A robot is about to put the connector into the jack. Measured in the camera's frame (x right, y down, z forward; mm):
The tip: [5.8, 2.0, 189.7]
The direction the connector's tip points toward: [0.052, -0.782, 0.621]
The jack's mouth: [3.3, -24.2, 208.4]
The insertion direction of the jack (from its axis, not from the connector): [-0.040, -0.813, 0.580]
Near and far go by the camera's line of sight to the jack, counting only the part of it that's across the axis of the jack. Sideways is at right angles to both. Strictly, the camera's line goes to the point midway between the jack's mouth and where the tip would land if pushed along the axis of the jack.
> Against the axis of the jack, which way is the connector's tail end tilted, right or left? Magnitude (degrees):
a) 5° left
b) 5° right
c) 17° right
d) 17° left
a

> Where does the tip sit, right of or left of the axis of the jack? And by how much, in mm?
right, 1.3 mm

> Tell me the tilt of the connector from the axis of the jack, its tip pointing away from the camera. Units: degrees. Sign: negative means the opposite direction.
3
